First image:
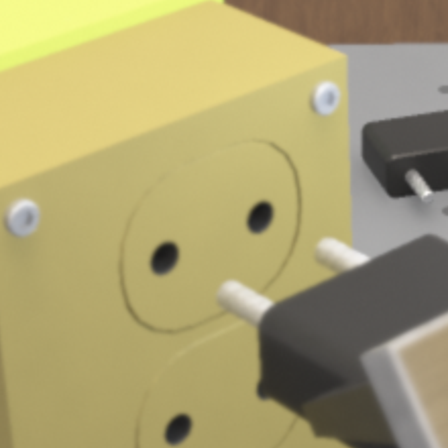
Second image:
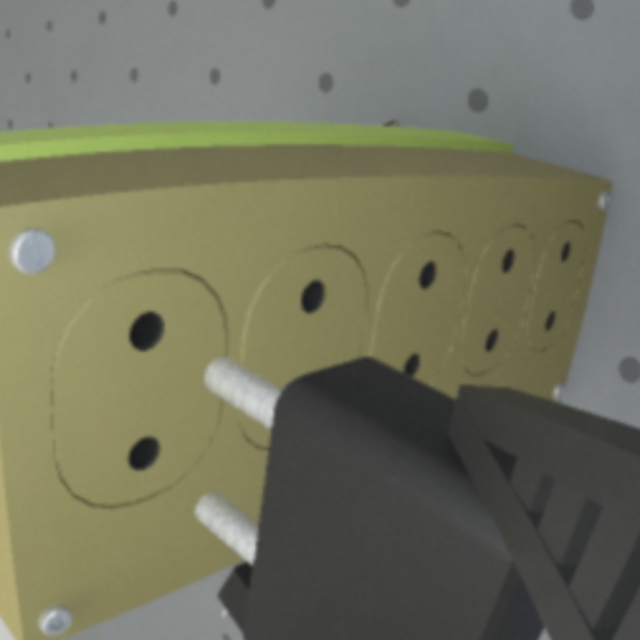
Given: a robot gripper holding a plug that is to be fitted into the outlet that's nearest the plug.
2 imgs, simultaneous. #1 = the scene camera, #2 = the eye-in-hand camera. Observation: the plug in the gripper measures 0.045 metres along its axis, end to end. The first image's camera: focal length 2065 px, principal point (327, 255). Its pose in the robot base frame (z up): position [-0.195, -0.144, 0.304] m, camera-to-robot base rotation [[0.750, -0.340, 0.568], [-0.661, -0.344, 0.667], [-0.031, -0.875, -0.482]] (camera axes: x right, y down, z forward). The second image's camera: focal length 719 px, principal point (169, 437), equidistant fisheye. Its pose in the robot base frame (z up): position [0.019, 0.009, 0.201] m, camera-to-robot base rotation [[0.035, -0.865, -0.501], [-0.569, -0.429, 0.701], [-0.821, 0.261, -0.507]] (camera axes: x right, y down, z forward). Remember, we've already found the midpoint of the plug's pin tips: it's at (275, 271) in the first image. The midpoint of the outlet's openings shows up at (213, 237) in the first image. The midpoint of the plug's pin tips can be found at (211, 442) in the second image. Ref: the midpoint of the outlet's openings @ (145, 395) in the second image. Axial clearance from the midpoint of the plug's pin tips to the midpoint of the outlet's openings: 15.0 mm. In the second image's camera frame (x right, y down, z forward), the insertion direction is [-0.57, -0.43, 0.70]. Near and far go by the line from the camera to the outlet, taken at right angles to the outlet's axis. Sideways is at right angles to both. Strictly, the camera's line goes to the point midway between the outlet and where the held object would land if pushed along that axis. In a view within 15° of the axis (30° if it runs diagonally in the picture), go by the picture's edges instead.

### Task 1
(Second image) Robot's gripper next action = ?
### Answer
It's lined up and straight, so slide it straight in.
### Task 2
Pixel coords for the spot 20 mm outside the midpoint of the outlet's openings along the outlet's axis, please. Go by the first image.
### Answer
(297, 283)
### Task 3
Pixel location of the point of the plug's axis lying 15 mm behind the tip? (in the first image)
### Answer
(341, 307)
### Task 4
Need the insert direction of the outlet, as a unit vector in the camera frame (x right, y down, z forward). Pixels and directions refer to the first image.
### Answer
[-0.66, -0.34, 0.67]
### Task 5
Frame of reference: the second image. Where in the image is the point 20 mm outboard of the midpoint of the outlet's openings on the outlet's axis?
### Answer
(237, 460)
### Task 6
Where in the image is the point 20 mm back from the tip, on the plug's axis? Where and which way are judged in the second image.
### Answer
(325, 524)
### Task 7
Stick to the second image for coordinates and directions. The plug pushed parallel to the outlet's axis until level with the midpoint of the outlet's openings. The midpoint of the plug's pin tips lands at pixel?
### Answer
(145, 395)
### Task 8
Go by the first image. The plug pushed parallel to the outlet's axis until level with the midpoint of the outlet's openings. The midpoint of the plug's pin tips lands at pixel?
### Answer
(213, 237)
